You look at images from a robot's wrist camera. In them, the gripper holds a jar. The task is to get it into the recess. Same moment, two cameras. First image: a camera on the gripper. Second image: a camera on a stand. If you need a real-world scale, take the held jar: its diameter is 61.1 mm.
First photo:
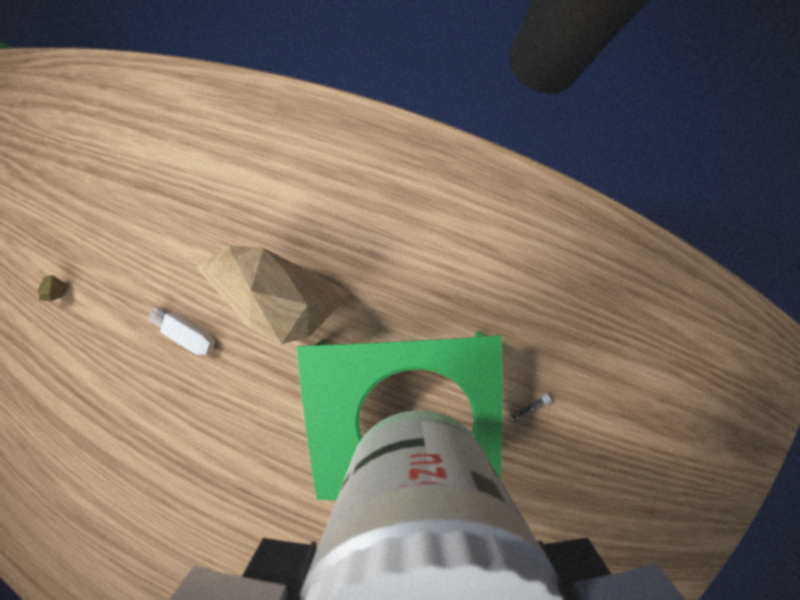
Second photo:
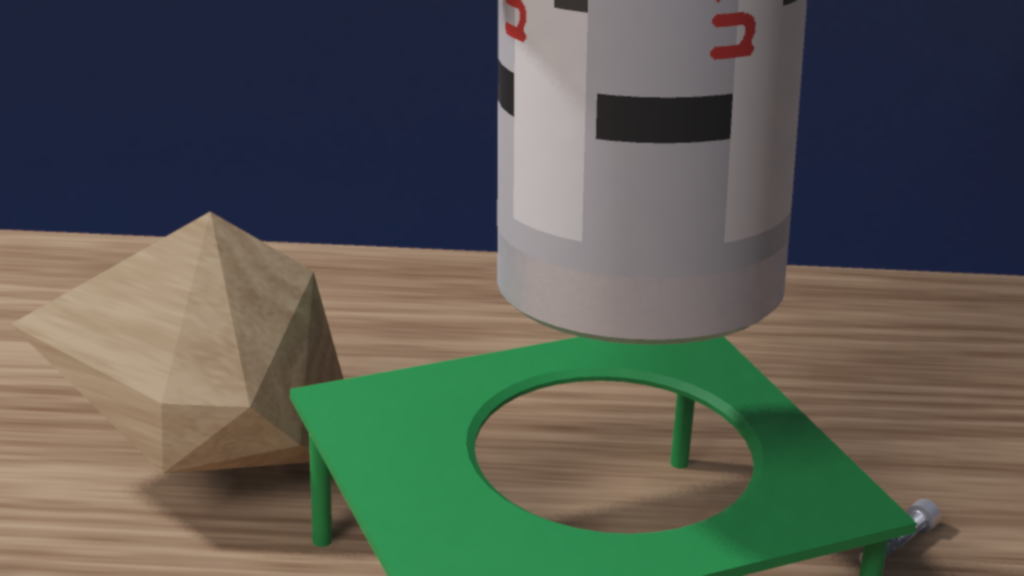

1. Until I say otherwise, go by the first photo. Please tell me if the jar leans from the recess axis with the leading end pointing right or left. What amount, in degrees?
1 degree left
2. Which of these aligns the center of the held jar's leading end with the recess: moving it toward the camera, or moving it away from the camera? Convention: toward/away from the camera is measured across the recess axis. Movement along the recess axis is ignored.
Toward
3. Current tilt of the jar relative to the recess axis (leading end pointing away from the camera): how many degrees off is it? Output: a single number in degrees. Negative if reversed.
6
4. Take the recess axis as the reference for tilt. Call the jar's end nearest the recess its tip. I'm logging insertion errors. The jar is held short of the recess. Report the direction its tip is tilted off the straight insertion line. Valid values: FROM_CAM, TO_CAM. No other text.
FROM_CAM
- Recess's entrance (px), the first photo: (416, 425)
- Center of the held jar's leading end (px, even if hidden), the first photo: (418, 472)
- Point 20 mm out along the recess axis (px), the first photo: (417, 439)
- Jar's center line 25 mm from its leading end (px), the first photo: (420, 496)
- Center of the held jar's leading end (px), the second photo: (640, 290)
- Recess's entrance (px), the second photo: (614, 444)
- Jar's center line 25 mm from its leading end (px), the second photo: (644, 179)
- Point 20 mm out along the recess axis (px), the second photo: (620, 369)
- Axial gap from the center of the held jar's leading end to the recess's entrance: 43.4 mm
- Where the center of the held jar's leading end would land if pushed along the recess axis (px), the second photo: (626, 458)
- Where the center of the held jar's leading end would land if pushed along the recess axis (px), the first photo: (416, 435)
